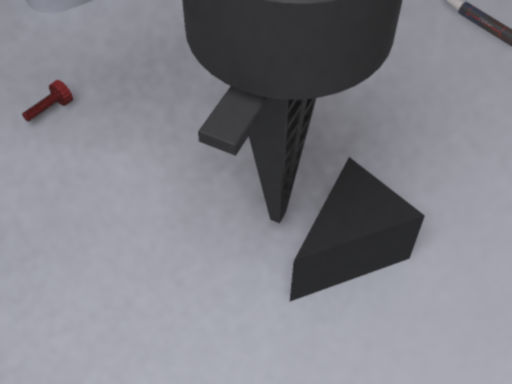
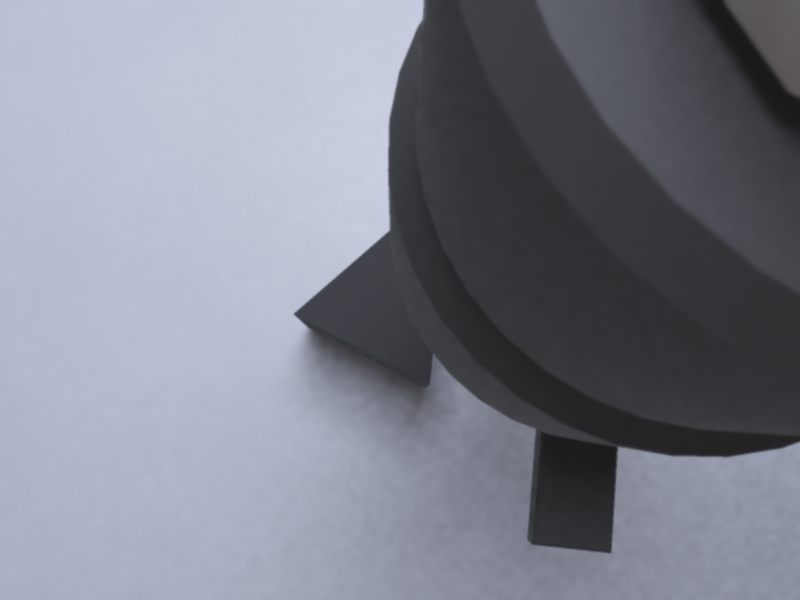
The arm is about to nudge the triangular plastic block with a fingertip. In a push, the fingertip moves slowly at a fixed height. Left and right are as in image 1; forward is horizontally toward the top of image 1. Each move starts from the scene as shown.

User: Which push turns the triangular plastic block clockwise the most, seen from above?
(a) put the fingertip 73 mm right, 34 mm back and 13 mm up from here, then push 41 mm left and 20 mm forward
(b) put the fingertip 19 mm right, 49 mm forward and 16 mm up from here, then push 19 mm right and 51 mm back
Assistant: (b)
